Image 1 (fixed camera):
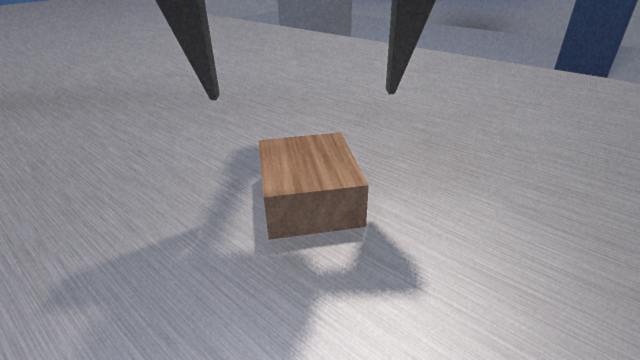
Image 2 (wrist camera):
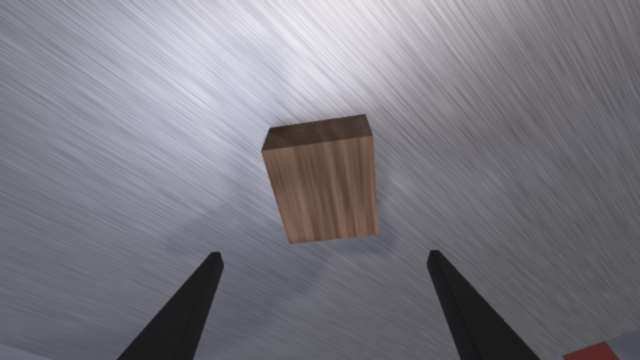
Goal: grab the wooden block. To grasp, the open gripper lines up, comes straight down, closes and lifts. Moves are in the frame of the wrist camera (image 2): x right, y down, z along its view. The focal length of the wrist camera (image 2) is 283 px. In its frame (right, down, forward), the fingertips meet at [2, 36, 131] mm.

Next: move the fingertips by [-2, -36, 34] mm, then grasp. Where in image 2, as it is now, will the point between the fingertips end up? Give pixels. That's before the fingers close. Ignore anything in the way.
[320, 179]

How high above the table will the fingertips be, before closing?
26 mm

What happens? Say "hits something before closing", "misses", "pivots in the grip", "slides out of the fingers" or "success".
success

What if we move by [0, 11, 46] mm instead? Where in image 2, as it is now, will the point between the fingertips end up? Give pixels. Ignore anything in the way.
[323, 255]

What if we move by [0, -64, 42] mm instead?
[323, 134]

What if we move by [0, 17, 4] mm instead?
[324, 291]

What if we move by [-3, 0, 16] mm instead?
[318, 249]

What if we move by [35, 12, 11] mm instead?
[394, 275]

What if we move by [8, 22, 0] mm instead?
[342, 305]

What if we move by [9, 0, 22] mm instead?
[341, 246]
